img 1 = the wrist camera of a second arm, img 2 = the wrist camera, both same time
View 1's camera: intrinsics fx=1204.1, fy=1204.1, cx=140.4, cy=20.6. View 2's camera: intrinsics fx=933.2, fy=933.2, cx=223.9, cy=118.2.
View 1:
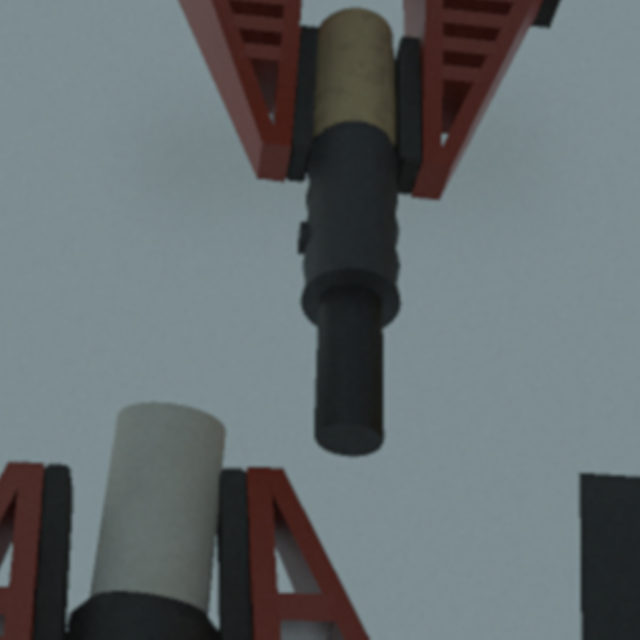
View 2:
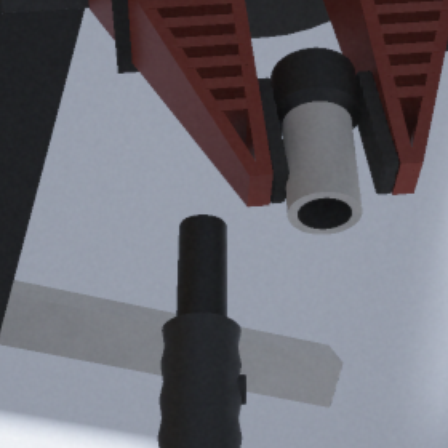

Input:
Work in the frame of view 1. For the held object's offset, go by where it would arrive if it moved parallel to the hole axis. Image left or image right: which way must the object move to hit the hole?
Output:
Image left
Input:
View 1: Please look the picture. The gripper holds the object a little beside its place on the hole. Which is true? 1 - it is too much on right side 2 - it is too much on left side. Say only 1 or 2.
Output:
1
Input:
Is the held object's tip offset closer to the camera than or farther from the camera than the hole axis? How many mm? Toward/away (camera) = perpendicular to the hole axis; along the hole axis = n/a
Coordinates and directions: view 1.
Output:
Farther, 2.2 mm
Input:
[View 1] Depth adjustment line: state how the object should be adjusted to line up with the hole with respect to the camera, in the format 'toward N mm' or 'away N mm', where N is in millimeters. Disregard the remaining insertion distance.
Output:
toward 2.2 mm
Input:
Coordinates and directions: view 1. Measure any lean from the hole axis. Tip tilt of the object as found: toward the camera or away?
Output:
As found, the tip is tilted 7° toward the camera.
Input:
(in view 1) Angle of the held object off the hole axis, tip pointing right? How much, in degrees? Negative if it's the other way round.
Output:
0
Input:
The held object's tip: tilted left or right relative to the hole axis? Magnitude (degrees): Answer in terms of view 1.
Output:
0°
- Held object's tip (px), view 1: (348, 440)
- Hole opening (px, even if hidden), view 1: (171, 424)
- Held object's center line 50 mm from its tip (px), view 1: (353, 71)
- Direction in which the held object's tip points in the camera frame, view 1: [-0.14, 0.68, -0.72]
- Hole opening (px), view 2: (324, 213)
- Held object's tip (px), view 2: (203, 225)
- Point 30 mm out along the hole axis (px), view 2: (342, 419)
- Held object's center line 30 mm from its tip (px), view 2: (199, 443)
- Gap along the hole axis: 1.3 mm
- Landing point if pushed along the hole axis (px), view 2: (203, 217)
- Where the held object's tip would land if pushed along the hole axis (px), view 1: (348, 454)
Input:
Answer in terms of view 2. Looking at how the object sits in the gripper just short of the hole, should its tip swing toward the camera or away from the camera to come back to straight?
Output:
Its tip should swing 7° away from the camera.
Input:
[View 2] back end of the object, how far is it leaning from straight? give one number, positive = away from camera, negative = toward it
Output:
+7°
